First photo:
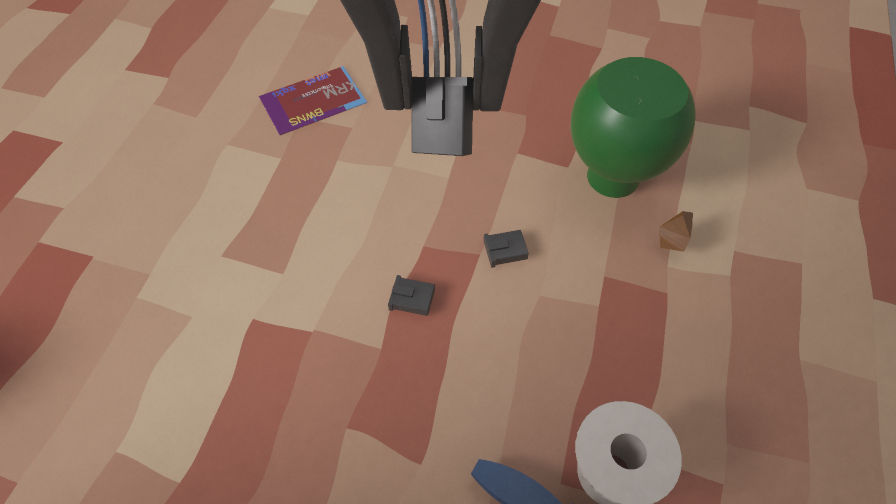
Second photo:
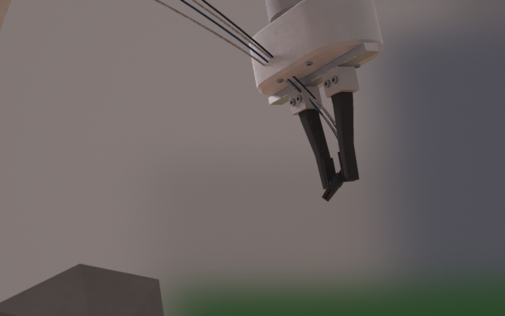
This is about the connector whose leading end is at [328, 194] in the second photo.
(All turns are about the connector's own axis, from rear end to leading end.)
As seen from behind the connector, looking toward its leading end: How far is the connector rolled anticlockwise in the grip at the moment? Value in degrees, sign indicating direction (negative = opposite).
-26

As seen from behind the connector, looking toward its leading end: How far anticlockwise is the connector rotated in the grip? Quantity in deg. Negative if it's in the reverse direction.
-26

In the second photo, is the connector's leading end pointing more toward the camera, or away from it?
toward

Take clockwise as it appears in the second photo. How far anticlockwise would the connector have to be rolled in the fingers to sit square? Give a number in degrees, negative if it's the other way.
-26
